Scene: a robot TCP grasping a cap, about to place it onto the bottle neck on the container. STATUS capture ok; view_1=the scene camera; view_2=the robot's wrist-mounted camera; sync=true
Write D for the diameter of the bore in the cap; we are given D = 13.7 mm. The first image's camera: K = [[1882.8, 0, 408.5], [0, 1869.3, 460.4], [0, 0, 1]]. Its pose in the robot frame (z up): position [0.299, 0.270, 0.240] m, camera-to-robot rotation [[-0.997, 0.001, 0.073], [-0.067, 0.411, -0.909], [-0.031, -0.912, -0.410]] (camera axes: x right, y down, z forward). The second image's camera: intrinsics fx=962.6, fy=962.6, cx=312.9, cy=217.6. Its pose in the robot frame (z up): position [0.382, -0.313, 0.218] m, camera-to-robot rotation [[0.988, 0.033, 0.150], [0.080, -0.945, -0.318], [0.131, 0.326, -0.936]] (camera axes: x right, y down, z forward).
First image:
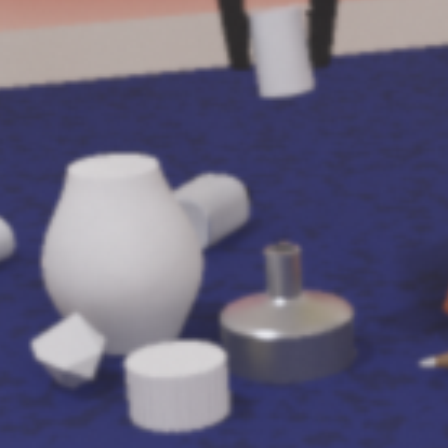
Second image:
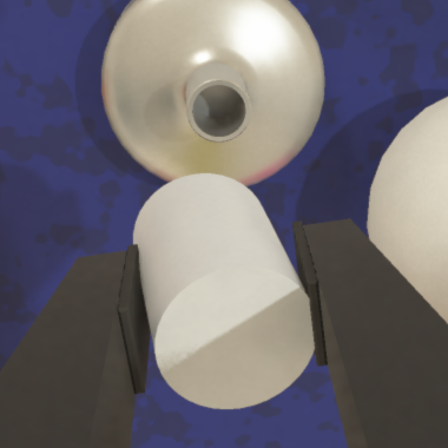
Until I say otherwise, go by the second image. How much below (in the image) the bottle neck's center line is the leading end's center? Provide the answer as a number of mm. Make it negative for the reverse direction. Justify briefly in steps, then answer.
Leading end at [201, 235], bottle neck at [219, 111]
Gap along the axis ≈ 54.1 mm
Pushed straight on, it lands at [194, 136]
Its miss has a component of 24.8 px toward the bottom of the picture
Scale that way ≈ 5.21 px/mm
Offset = 24.8 / 5.21 = 4.8 mm
Answer: 4.8
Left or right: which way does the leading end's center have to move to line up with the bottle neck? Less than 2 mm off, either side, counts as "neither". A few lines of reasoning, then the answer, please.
Leading end at [201, 235], bottle neck at [219, 111]
Gap along the axis ≈ 54.1 mm
Pushed straight on, it lands at [194, 136]
Its miss has a component of 25.1 px left
Scale that way ≈ 5.36 px/mm
Offset = 25.1 / 5.36 = 4.7 mm
Answer: right
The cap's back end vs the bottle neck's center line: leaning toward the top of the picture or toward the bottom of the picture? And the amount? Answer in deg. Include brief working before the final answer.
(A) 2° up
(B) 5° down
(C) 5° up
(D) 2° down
Leading end at [201, 235]
20 mm back along its center line: [226, 307]
If it were straight, that would be at [204, 294]
The difference has a component of 15.0 px toward the bottom of the picture
At about 7.87 px/mm, that's 15.0 / 7.87 = 1.9 mm
Its back end leans asin(1.9 / 20) = 5° that way, so its leading end points toward the top of the picture
Answer: B
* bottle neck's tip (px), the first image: [282, 248]
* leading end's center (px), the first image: [287, 92]
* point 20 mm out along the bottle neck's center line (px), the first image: [279, 193]
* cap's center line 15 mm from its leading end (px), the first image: [279, 47]
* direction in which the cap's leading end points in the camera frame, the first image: [0.15, 0.94, 0.32]
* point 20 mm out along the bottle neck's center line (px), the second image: [223, 137]
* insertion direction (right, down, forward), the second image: [-0.13, -0.33, 0.94]
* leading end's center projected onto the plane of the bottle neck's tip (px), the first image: [296, 244]
